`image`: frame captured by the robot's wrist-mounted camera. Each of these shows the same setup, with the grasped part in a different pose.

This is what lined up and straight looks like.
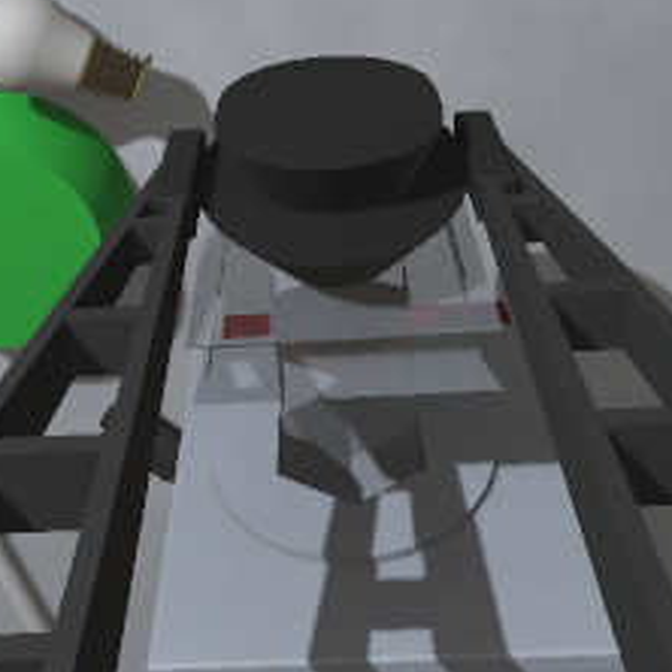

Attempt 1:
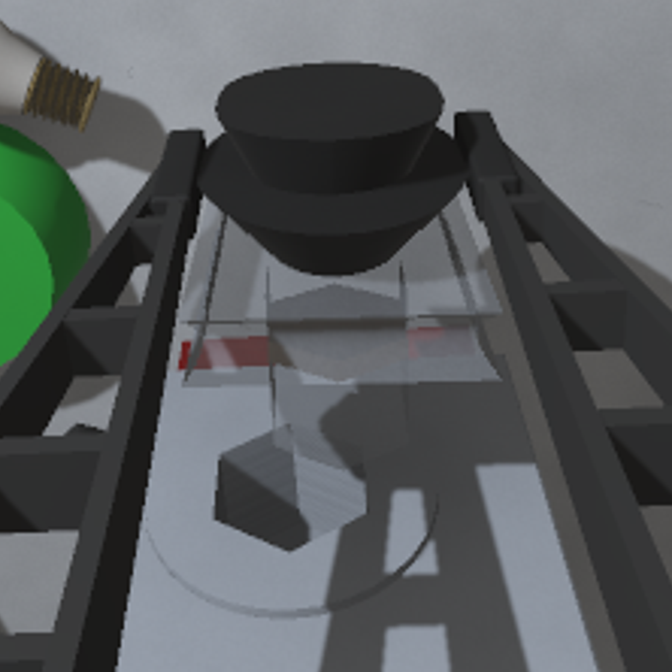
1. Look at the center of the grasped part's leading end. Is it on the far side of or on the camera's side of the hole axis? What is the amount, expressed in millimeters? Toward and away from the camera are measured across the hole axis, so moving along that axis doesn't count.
1.2 mm to the far side

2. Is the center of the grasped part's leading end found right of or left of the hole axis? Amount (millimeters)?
9.4 mm right

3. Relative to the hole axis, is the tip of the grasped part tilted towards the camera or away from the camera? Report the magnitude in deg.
7° towards
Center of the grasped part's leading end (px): [340, 424]
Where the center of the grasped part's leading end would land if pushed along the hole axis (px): [343, 472]

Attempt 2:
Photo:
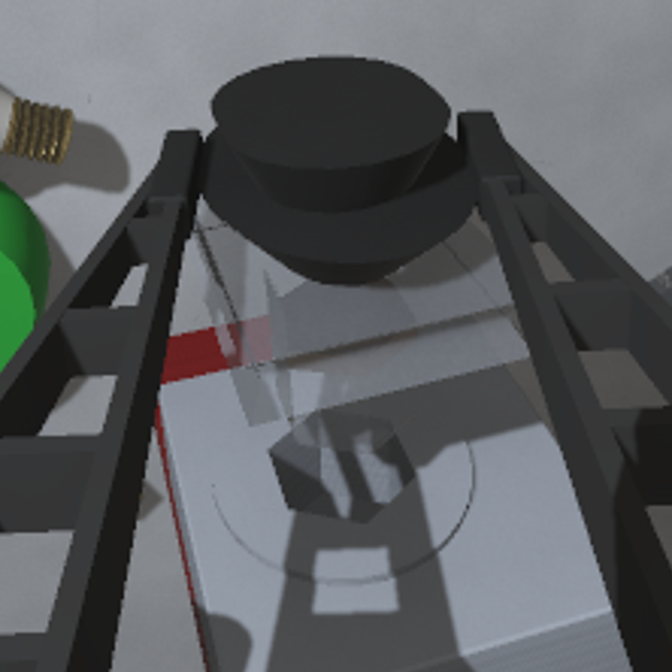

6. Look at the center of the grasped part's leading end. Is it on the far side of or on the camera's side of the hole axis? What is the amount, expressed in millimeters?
9.3 mm to the camera's side

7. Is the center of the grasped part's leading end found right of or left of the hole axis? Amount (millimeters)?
1.5 mm right

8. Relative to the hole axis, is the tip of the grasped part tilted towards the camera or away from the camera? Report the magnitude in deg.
4° towards
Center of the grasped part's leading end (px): [347, 406]
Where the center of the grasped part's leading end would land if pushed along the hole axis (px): [350, 501]

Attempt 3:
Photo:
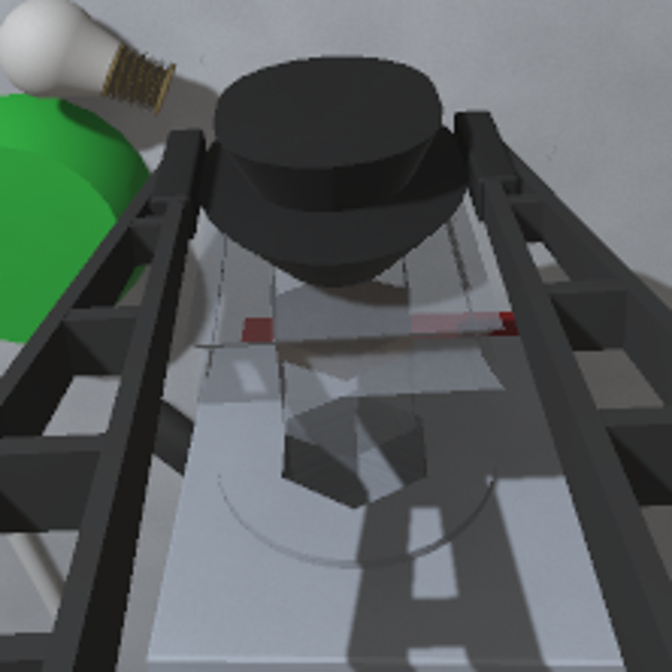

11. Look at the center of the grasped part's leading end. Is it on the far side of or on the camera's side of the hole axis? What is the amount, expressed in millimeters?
3.7 mm to the camera's side

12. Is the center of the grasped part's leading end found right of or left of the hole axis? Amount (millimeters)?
0.5 mm left

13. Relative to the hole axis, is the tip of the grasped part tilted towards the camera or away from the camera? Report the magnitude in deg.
1° towards
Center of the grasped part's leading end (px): [348, 408]
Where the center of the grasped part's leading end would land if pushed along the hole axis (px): [352, 461]

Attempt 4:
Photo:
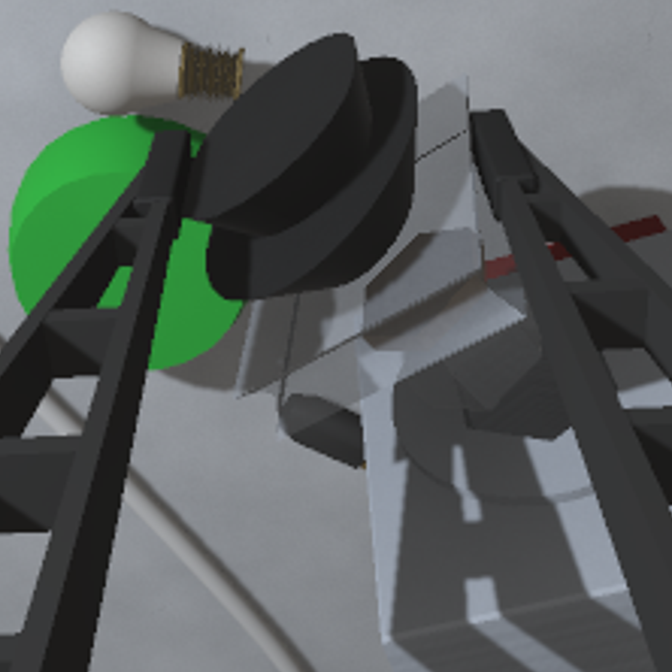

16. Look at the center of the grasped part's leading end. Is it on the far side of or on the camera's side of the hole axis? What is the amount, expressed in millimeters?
0.5 mm to the far side

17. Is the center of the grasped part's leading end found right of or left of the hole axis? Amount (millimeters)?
6.3 mm left
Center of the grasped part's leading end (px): [486, 356]
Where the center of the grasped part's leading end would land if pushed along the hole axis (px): [496, 387]

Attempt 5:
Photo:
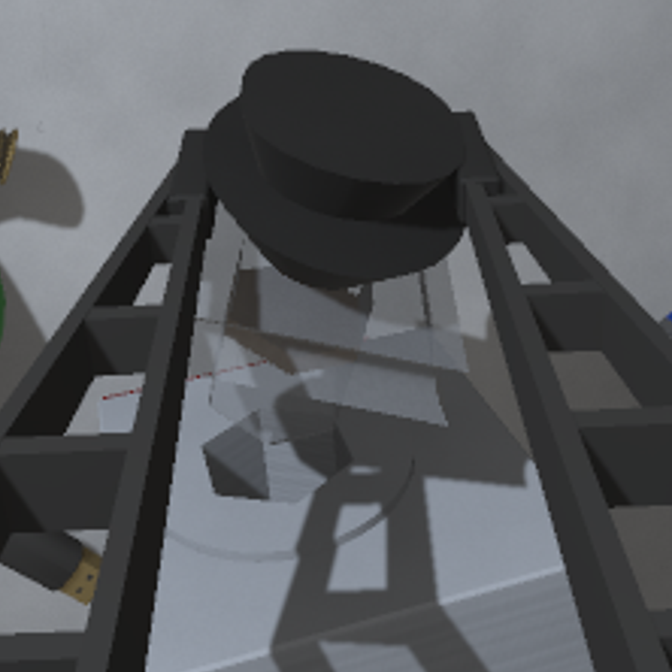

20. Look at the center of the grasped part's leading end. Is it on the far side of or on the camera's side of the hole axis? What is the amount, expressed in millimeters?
3.4 mm to the camera's side

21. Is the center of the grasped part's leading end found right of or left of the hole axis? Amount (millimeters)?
0.6 mm right

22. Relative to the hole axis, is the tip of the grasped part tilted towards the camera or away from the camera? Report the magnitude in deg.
11° away
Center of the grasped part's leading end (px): [271, 394]
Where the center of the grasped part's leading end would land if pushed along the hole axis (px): [280, 464]

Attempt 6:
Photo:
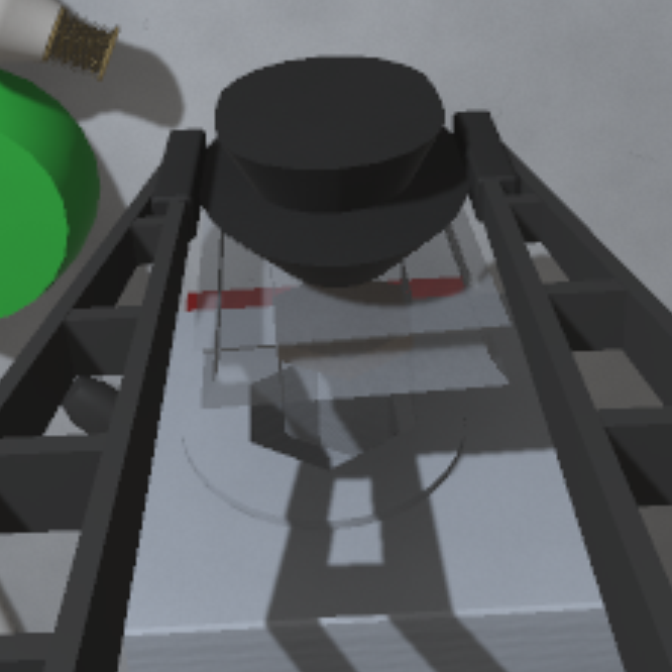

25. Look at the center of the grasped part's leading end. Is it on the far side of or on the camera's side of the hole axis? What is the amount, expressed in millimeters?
2.2 mm to the camera's side

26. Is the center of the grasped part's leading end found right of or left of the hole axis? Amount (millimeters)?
4.5 mm right

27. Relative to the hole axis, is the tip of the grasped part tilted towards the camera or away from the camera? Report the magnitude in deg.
1° towards
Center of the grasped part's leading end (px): [347, 406]
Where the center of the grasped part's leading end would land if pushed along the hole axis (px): [347, 416]

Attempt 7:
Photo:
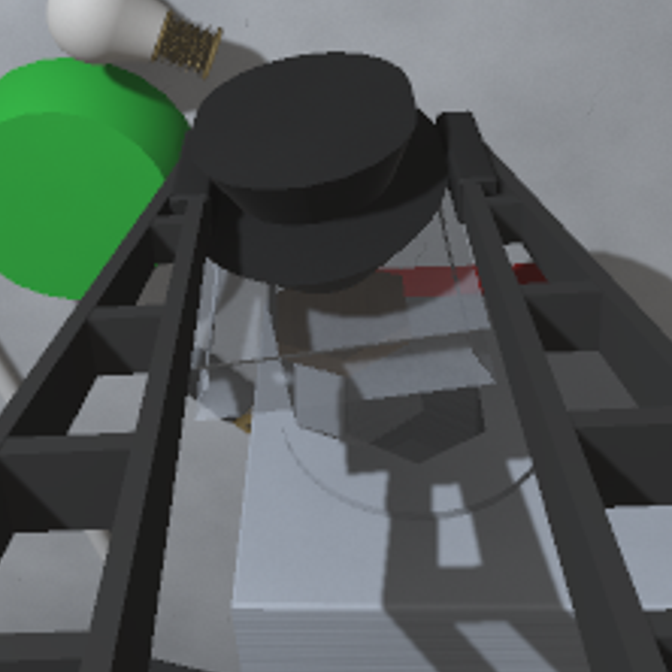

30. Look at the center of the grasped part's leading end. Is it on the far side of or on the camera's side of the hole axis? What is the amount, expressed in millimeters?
9.5 mm to the camera's side

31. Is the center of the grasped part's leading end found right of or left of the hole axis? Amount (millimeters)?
10.0 mm left
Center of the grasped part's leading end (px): [357, 394]
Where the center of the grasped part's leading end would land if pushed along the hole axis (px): [360, 441]
